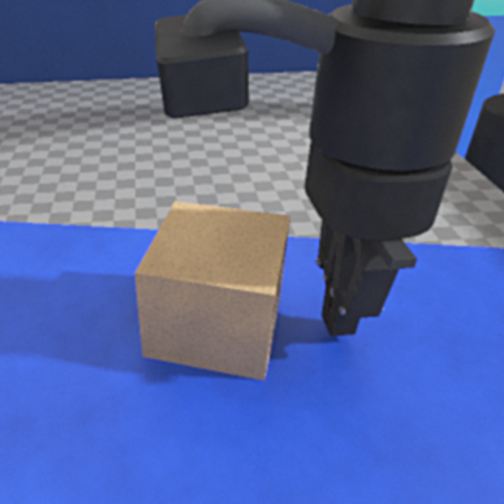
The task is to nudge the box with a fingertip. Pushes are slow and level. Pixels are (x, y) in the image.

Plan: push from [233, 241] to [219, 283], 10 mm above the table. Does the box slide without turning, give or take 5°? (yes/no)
yes
